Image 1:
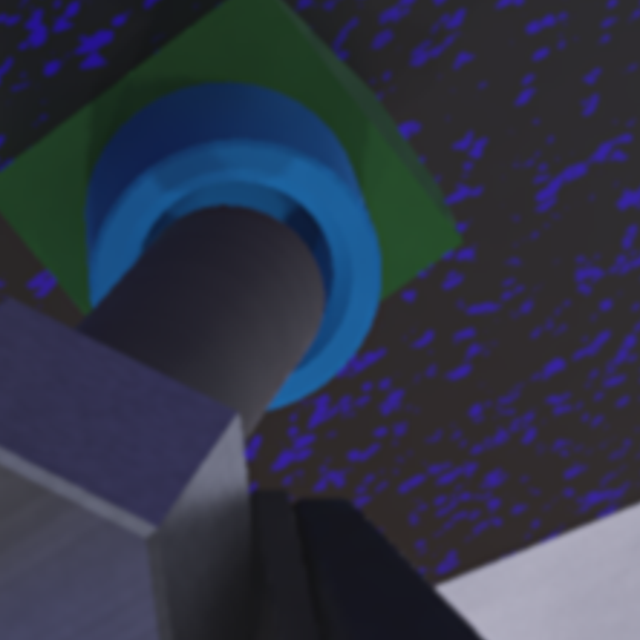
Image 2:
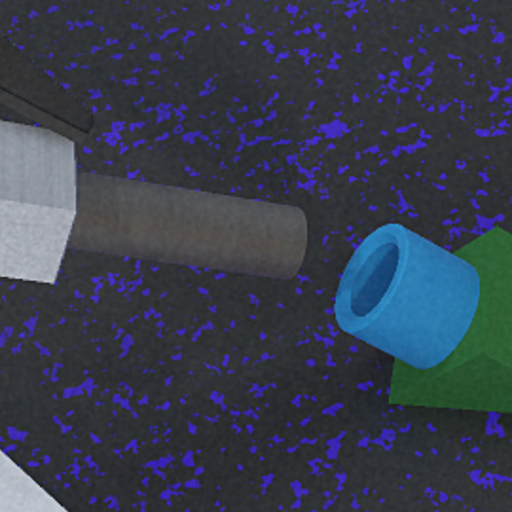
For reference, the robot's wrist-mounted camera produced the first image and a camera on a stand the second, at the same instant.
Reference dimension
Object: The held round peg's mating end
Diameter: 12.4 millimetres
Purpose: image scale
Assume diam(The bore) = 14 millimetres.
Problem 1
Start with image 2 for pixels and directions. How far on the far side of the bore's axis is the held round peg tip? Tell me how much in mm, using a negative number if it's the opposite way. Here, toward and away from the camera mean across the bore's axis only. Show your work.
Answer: Image 2: leading end at [291, 243], bore at [369, 276]
Image 1: leading end at [231, 293], bore at [235, 280]
Let g be the gap along the axis, d the offset away from image 2's camera, and s the offset downward in image 2
s ≈ 1.2 mm
In image 2 it looks 14.2 mm out along the axis: 0.89 g + 0.45 d = 14.2
In image 1 it looks 0.8 mm out along the axis: 0.32 g - 0.93 d - 0.2 s = 0.8
Solving: g = 14.1 mm, d = 3.7 mm
=> 3.7

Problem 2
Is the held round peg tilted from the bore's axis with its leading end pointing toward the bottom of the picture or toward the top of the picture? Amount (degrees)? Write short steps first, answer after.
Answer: Leading end at [291, 243]
30 mm back along its center line: [122, 217]
If it were straight, that would be at [140, 162]
The difference has a component of 56.6 px toward the bottom of the picture
At about 6.21 px/mm, that's 56.6 / 6.21 = 9.1 mm
Its rear end leans asin(9.1 / 30) = 18° that way, so its leading end points toward the top of the picture
=> up, 18°

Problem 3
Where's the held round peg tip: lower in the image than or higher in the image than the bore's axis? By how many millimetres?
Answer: lower, 1.2 mm
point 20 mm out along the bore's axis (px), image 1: [255, 377]
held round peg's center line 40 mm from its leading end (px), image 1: [53, 520]
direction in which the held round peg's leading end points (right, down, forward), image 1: [0.35, -0.36, 0.86]
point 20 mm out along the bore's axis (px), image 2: [274, 225]
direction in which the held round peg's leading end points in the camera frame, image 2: [0.87, 0.08, 0.48]
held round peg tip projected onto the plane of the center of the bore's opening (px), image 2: [357, 278]
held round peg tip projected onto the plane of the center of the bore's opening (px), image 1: [218, 230]

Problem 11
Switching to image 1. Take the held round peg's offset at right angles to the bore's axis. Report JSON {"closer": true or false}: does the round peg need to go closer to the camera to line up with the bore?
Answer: {"closer": false}

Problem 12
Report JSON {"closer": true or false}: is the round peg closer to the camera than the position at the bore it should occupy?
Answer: {"closer": true}
